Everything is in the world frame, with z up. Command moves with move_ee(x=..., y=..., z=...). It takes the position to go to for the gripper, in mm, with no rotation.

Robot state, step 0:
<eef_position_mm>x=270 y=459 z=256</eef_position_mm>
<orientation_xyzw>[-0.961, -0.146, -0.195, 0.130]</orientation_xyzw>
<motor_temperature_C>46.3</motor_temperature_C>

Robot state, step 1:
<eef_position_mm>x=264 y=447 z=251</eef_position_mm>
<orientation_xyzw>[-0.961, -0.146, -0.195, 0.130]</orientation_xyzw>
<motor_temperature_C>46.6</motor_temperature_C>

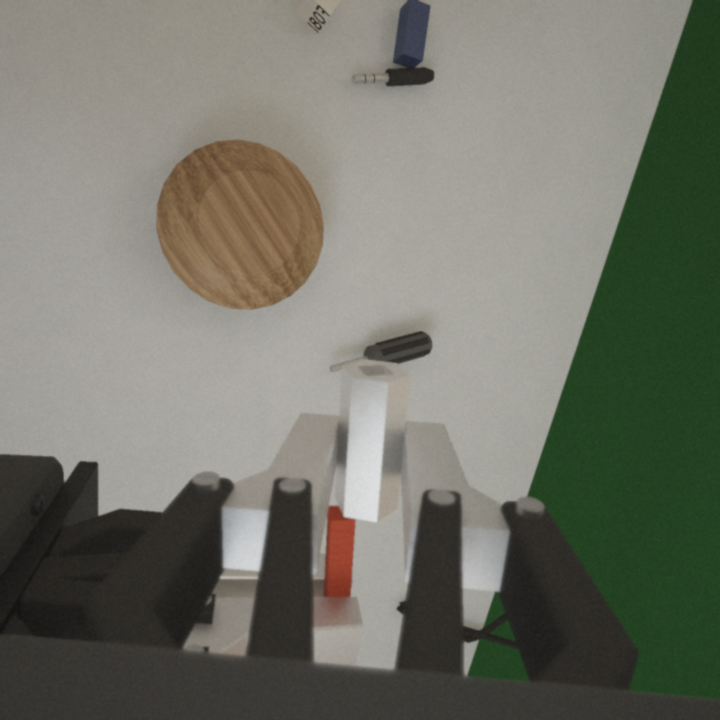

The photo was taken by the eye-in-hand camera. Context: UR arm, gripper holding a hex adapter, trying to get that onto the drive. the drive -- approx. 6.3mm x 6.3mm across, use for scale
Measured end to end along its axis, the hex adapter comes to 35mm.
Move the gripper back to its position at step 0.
move_ee(x=270, y=459, z=256)

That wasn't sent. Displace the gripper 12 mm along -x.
move_ee(x=252, y=447, z=251)
